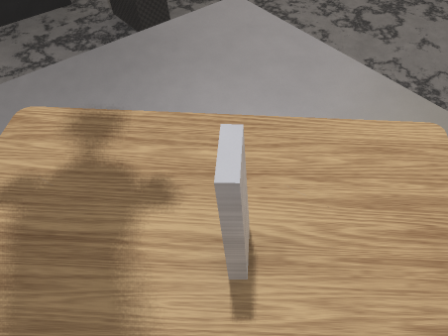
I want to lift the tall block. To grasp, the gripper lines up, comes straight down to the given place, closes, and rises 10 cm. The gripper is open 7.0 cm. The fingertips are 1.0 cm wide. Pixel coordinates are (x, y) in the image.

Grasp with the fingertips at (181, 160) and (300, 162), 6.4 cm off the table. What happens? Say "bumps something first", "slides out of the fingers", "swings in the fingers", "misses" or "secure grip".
secure grip
